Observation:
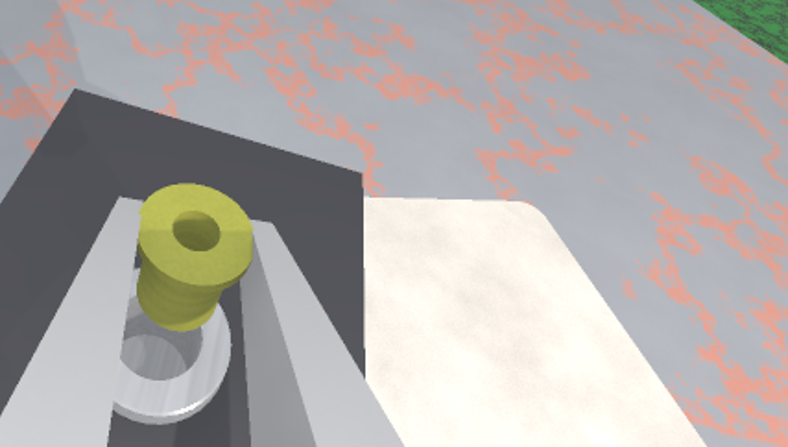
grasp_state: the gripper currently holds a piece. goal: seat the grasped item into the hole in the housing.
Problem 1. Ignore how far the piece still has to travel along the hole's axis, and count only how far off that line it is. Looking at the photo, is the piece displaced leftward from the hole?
No
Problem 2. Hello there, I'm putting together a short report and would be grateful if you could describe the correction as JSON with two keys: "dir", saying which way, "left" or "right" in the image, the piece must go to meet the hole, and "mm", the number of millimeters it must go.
{"dir": "left", "mm": 1.4}
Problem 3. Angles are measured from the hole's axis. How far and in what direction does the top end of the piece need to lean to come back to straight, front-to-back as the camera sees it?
2° toward the camera
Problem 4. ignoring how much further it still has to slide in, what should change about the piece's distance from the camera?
make it closer
